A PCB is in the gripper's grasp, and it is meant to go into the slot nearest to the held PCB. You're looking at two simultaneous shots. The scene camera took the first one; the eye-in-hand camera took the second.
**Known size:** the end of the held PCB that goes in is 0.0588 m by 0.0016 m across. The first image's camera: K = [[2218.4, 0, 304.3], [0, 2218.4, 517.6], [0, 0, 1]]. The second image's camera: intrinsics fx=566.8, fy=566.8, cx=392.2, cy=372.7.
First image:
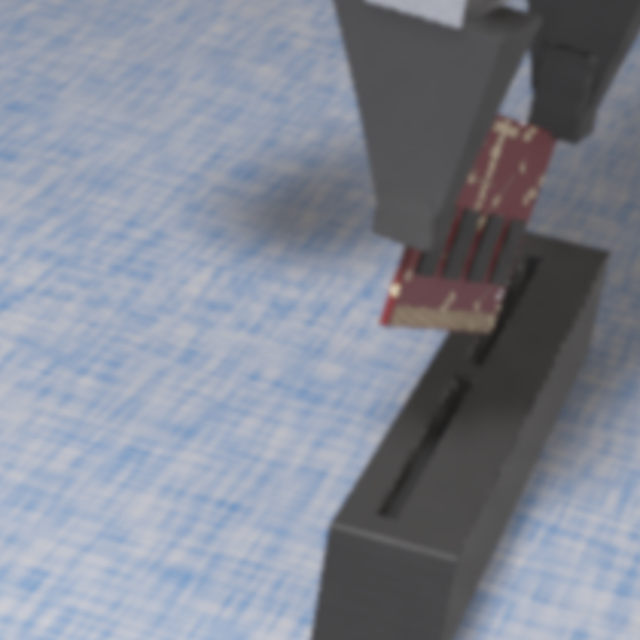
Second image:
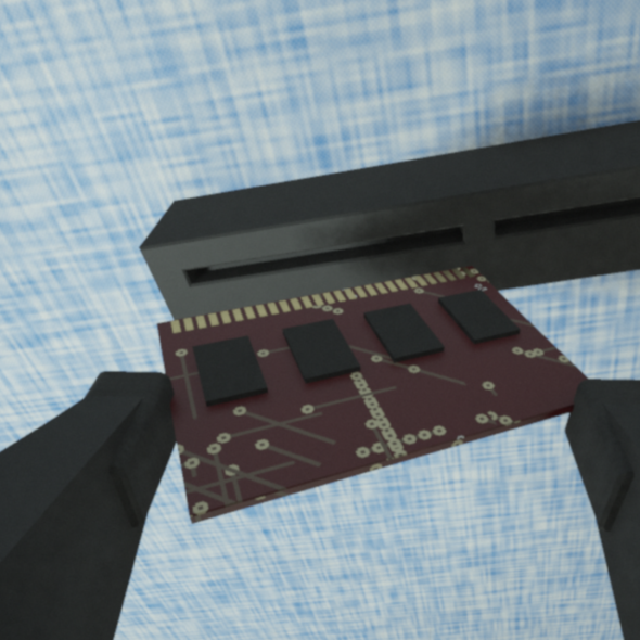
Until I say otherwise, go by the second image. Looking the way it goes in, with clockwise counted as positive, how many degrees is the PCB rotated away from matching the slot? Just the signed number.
+11
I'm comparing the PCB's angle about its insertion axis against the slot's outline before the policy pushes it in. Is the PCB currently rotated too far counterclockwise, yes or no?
No.
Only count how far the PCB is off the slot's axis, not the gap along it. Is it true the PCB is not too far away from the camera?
Yes
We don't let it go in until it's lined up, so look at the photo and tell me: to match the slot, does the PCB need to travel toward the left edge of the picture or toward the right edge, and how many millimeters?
Toward the left edge, 2.4 mm
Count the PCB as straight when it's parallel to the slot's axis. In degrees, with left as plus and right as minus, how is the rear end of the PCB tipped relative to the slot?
-22°
